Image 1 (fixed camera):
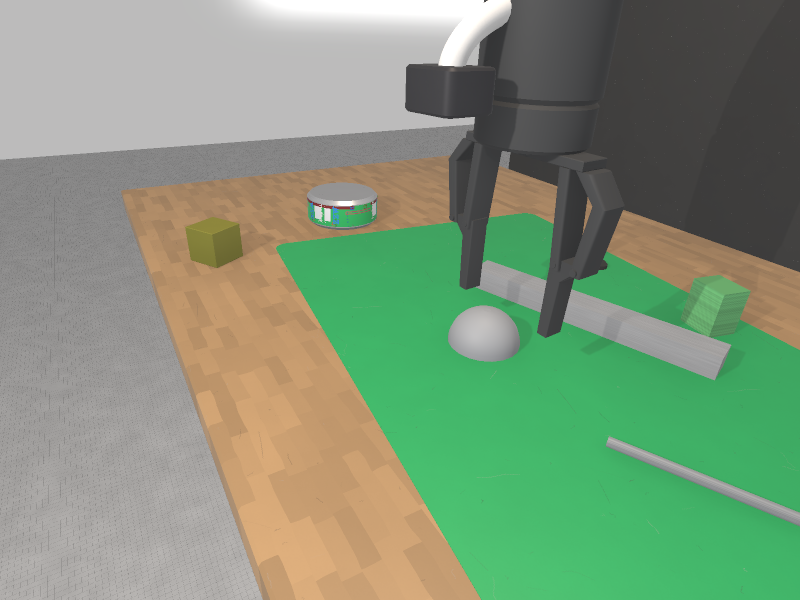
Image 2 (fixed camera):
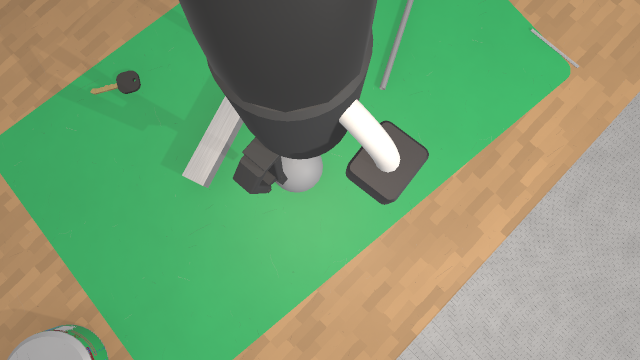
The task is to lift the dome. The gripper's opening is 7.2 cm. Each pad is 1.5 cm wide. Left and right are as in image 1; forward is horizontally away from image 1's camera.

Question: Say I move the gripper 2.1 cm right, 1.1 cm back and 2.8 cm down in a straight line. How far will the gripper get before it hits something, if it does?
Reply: About 1.8 cm
